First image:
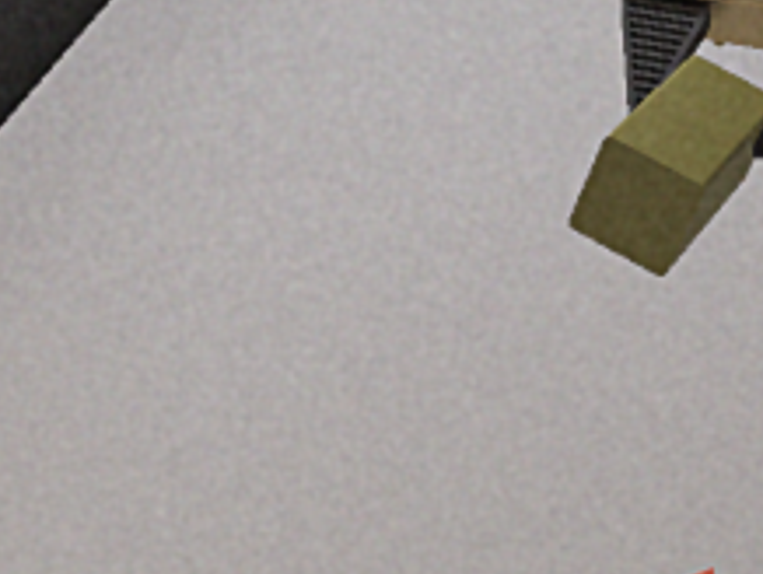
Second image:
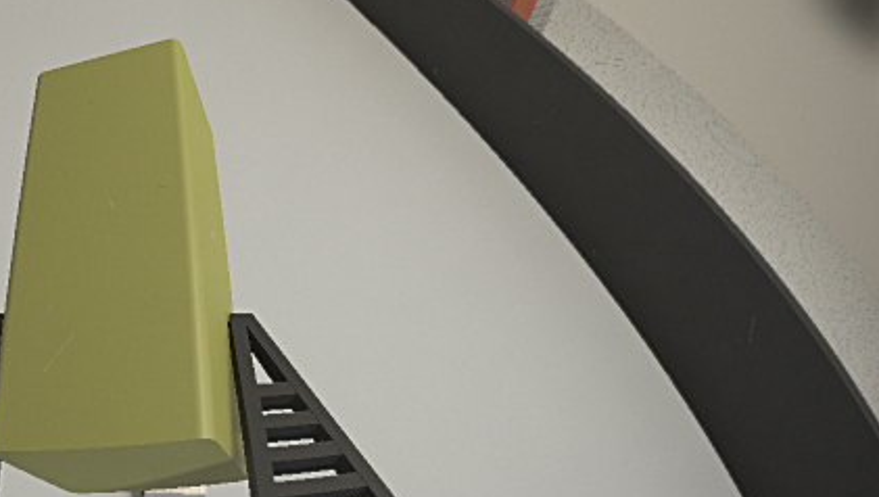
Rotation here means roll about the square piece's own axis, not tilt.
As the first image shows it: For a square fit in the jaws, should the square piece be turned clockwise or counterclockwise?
Counterclockwise

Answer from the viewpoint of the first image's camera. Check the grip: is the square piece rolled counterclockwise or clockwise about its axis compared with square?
Clockwise

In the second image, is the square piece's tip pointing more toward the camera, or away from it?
Away
